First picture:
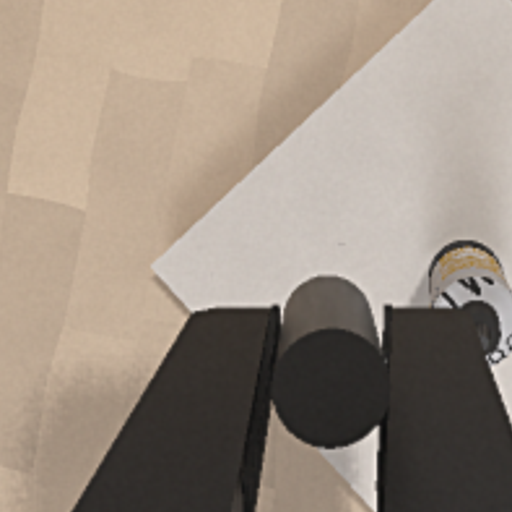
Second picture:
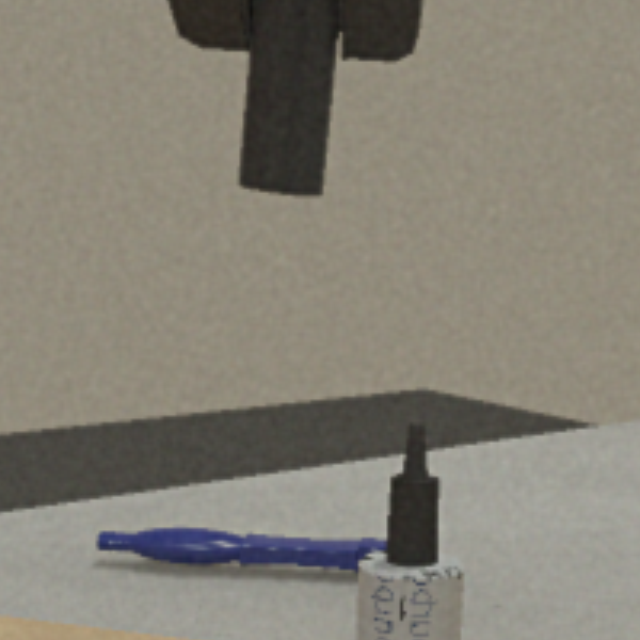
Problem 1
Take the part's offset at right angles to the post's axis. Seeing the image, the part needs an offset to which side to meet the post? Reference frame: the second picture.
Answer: The right
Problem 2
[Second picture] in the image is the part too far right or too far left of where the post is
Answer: too far left
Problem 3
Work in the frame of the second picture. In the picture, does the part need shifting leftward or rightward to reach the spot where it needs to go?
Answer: It needs shifting rightward.
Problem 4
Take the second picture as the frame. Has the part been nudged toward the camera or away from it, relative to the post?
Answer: Away from it
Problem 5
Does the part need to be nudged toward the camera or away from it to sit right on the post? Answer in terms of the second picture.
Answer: Toward it
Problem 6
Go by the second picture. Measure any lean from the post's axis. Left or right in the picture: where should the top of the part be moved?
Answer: Left
